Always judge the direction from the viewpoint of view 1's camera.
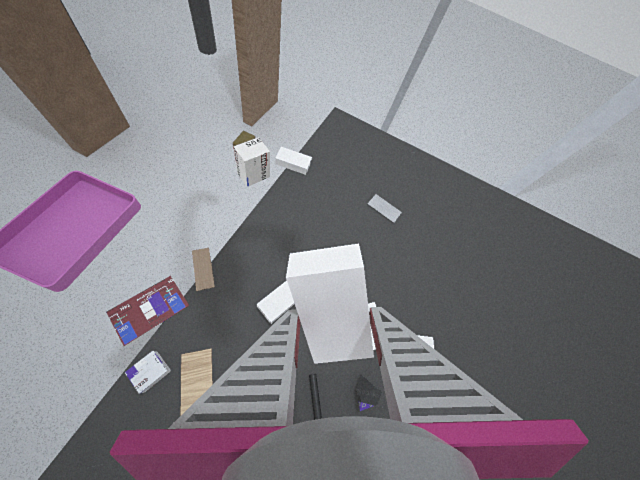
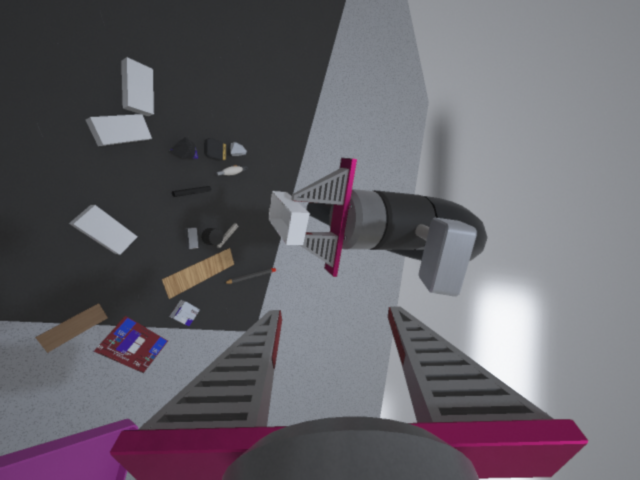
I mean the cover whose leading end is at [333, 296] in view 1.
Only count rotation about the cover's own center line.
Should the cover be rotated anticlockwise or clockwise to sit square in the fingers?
Clockwise
